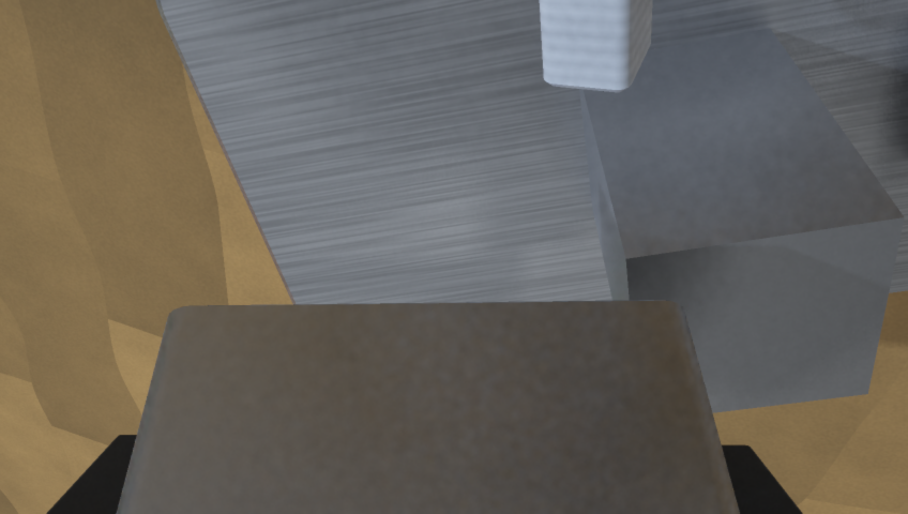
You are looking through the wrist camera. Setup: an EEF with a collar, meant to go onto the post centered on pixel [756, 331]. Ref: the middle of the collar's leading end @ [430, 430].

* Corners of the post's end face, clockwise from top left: [625, 258], [904, 217], [868, 394], [639, 422]
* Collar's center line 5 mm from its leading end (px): [430, 482]
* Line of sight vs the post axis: 49°
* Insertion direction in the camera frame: [0.00, -0.65, 0.76]
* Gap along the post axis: 8.8 mm
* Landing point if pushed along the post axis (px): [432, 357]
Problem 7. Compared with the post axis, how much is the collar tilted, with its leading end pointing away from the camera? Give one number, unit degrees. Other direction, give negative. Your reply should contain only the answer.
-9
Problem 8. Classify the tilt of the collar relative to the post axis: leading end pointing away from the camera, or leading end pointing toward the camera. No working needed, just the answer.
Toward
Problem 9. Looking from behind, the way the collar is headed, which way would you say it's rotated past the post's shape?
Clockwise.
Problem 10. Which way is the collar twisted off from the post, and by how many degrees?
Clockwise, 12°
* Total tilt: 9°
